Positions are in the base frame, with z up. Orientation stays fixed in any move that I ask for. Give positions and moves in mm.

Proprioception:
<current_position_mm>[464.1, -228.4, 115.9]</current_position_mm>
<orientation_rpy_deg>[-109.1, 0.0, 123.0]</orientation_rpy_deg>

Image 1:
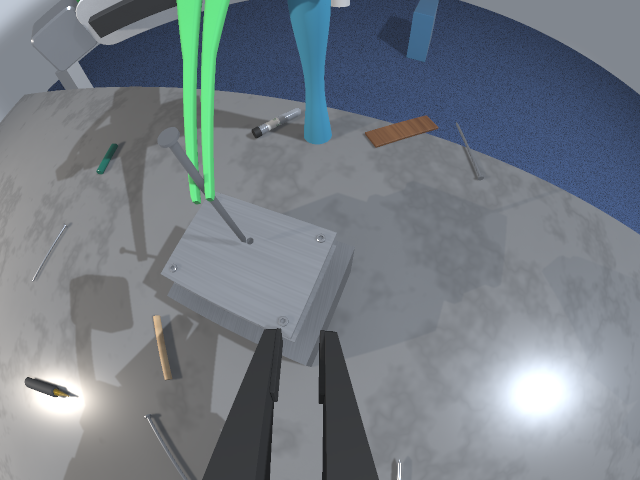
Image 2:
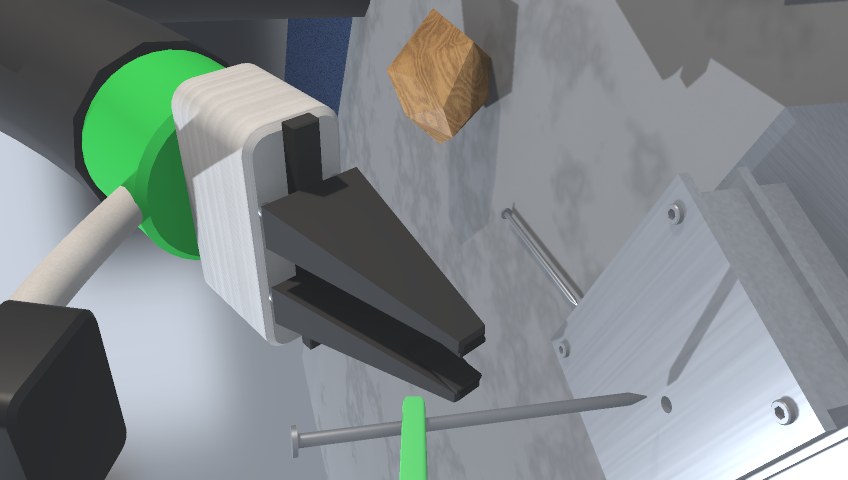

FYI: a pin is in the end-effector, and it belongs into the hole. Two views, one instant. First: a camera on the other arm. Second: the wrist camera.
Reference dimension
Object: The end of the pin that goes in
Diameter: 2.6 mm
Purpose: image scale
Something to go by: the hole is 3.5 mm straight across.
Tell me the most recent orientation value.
[-109.1, 0.0, 123.0]
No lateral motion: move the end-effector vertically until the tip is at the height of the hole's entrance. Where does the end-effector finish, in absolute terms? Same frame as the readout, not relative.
[464.1, -228.4, 112.4]
